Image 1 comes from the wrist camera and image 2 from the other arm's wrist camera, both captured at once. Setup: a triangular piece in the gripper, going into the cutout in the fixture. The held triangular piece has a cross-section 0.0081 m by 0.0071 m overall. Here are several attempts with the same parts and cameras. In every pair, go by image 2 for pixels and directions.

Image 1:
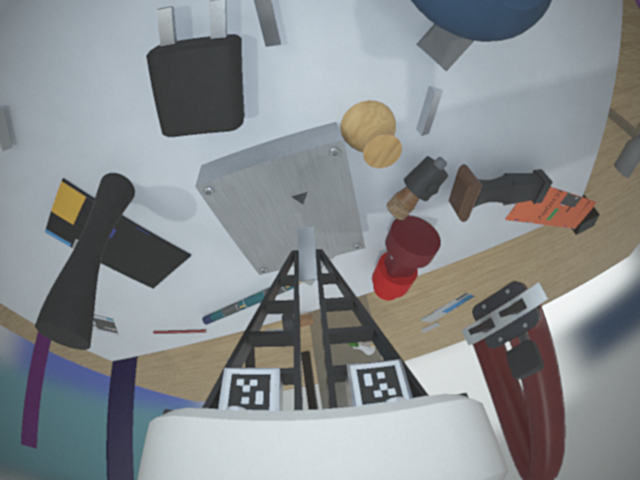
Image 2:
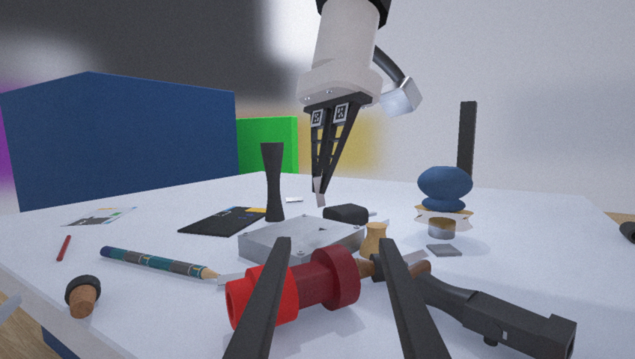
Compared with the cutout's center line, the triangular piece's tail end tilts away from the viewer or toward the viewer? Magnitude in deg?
1° toward
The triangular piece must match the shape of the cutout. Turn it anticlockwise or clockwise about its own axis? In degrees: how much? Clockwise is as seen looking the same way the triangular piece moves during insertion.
3° anticlockwise
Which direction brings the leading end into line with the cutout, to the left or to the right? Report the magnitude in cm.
0.05 cm right
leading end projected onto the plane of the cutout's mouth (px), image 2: (321, 229)

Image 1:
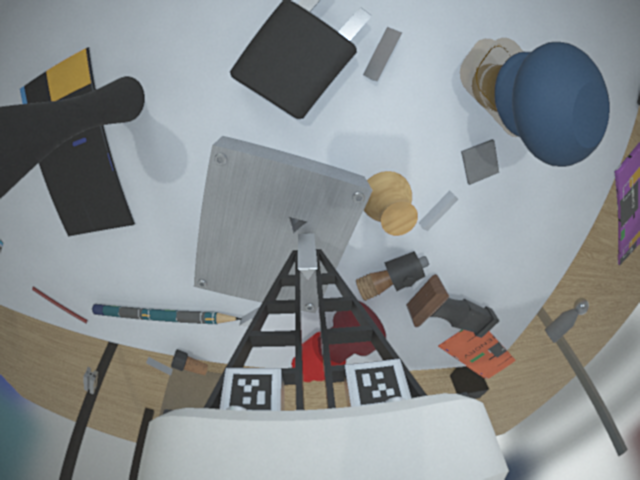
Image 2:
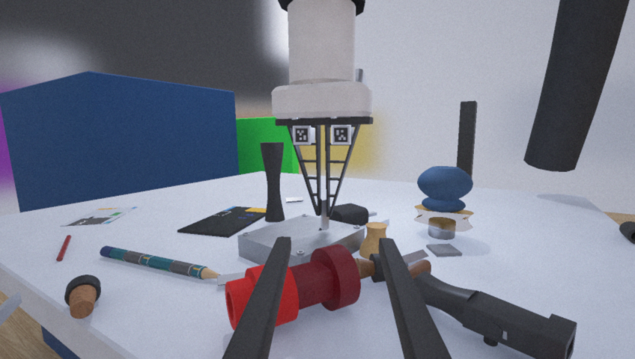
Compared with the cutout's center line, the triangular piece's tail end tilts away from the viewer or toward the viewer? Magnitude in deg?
0°
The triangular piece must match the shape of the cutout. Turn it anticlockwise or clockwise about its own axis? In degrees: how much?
19° clockwise
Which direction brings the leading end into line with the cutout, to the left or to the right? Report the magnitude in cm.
0.21 cm left
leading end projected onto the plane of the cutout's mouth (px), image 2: (324, 231)
